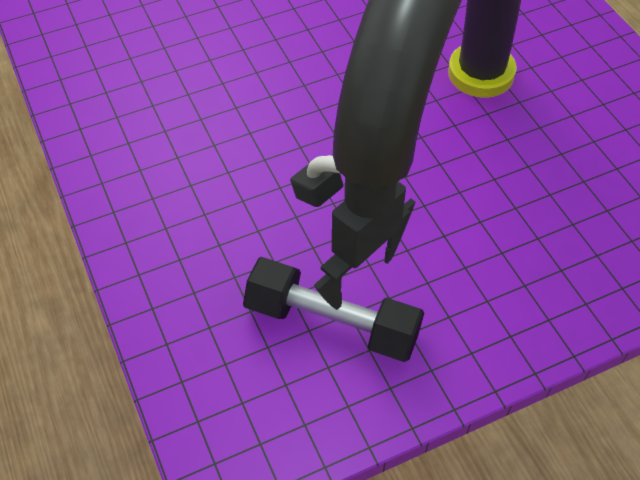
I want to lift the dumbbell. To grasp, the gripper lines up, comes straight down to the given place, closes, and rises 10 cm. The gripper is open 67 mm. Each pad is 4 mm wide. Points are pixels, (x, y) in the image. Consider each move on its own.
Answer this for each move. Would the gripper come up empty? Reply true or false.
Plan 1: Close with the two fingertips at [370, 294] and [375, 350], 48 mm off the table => true
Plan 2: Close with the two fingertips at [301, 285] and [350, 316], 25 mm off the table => true
